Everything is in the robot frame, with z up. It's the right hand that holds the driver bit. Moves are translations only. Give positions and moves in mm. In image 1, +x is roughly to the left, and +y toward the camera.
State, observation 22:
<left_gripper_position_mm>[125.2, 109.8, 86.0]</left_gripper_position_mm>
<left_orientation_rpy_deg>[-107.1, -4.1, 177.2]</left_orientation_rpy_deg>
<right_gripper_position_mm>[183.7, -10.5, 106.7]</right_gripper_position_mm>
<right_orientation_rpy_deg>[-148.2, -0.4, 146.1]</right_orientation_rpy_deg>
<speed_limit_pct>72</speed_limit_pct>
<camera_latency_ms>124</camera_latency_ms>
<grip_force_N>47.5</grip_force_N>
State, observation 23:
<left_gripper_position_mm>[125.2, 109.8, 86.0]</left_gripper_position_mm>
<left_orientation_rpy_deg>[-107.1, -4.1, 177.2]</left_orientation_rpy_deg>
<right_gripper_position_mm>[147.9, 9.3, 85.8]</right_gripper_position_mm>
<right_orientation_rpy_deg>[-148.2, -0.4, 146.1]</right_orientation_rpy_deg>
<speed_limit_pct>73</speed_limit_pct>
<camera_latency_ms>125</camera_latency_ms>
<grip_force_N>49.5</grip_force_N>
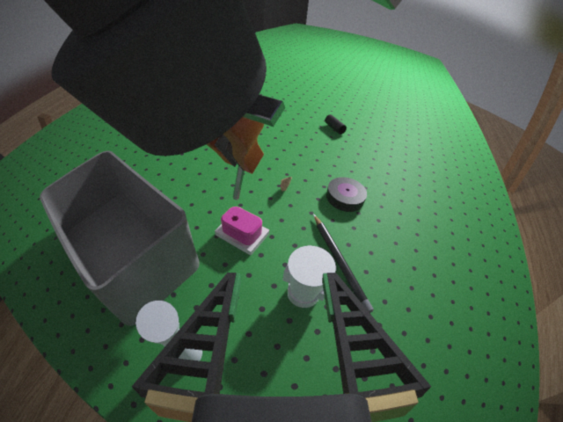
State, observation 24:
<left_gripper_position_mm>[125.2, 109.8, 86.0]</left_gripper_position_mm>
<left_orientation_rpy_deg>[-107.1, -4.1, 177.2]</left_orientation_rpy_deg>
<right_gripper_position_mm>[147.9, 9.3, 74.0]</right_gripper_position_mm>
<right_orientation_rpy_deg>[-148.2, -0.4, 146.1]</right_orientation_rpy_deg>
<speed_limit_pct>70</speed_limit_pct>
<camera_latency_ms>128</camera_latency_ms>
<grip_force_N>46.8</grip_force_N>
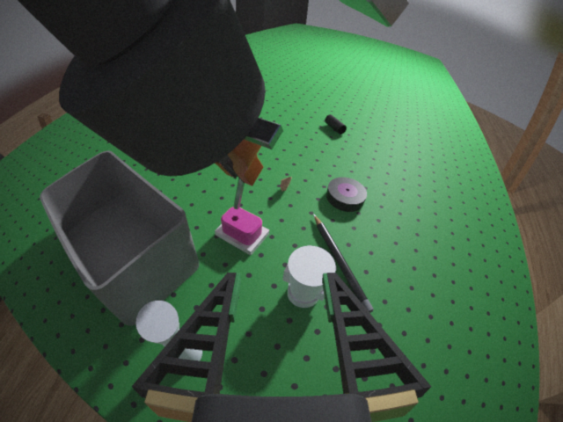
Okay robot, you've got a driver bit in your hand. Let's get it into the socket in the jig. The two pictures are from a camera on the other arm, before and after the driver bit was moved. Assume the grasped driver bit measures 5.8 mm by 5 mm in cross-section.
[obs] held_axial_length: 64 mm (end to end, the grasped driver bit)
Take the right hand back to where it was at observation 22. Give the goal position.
[183.7, -10.5, 106.7]
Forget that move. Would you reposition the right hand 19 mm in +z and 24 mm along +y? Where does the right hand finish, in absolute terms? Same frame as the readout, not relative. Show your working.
Now at [147.9, 9.3, 74.0]
Move by [0.0, 24.0, 19.0]
x: 147.9 + 0.0 = 147.9
y: 9.3 + 24.0 = 33.3
z: 74.0 + 19.0 = 93.0
Answer: [147.9, 33.3, 93.0]
